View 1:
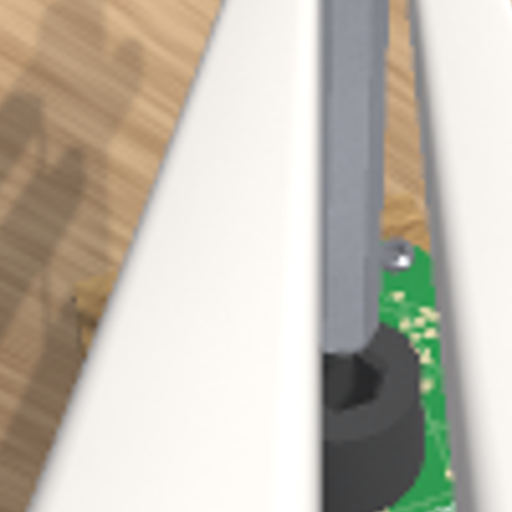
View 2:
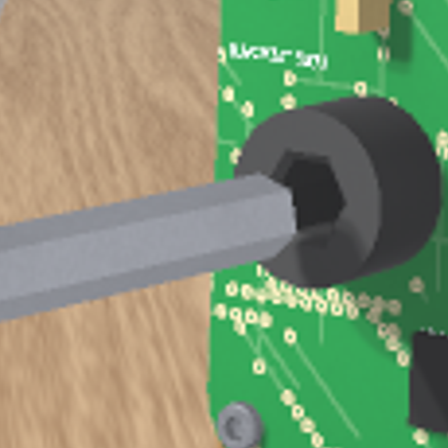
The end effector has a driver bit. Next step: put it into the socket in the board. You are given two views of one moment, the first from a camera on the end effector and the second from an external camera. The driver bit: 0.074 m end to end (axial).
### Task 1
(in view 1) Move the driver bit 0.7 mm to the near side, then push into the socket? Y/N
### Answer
No. Tilt the driver bit's back end 4 degrees left, pivoting on its tip. Twist it 15 degrees counterclockwise, as seen from its back end. Then make that move, and slide it straight in.
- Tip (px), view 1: (343,331)
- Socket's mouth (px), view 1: (344,376)
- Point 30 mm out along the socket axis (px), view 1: (332,154)
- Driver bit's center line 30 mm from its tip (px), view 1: (349,103)
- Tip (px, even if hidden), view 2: (269,214)
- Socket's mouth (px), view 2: (305,199)
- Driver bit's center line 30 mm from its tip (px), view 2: (51,262)
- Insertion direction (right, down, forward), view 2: [0.48, -0.04, 0.88]
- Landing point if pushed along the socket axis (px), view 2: (302,205)
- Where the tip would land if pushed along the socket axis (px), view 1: (345,370)
